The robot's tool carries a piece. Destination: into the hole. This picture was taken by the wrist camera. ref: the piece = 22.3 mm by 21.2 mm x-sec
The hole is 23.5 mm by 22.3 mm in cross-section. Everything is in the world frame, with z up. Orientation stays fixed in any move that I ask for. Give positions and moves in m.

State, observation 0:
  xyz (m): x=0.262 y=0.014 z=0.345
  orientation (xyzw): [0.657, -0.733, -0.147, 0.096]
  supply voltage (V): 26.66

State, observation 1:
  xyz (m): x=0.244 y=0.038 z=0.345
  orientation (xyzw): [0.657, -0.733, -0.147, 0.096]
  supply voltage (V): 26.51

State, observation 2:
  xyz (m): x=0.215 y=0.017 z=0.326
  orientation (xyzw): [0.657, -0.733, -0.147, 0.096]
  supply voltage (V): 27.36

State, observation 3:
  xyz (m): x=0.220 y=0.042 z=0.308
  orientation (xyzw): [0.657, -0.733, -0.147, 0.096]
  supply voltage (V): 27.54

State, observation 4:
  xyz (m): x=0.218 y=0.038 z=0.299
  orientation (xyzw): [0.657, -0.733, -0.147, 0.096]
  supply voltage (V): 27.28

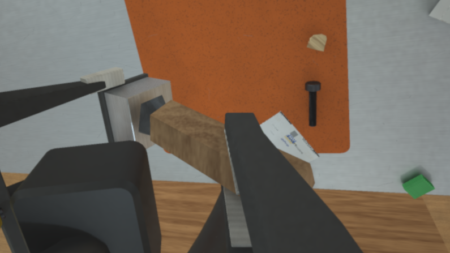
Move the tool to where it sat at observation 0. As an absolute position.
x=0.262 y=0.014 z=0.345
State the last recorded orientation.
[0.657, -0.733, -0.147, 0.096]
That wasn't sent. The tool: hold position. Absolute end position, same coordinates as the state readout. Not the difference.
x=0.218 y=0.038 z=0.299
